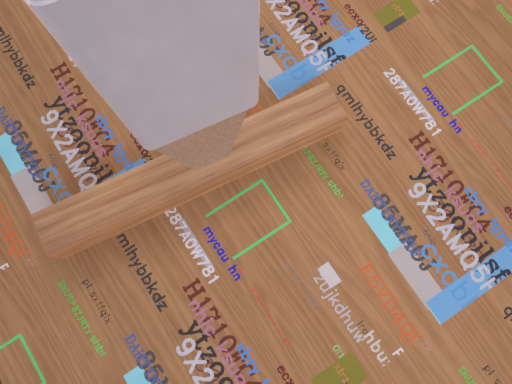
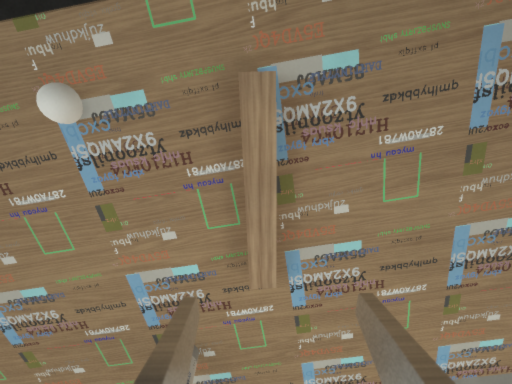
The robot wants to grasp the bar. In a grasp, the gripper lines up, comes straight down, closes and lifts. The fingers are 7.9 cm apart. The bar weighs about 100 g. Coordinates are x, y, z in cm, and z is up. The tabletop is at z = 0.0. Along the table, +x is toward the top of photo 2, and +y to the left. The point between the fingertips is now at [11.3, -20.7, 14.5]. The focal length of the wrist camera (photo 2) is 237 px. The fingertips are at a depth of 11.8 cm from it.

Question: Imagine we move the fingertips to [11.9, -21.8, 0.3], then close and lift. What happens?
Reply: It's held firmly, and lifts cleanly.

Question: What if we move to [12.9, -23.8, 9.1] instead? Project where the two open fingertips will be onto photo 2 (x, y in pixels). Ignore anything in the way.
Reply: [258, 224] and [373, 222]

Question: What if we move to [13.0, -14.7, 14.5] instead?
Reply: [66, 278] and [234, 275]

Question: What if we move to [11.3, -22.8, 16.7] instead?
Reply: [236, 348] and [427, 344]

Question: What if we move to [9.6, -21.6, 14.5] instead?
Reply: [218, 330] and [369, 327]

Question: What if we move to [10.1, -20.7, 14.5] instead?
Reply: [200, 323] and [353, 320]

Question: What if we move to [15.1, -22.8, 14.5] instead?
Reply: [237, 239] and [415, 236]

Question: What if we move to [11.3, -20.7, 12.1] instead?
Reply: [207, 273] and [340, 270]

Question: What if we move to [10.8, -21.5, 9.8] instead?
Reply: [226, 256] and [340, 254]
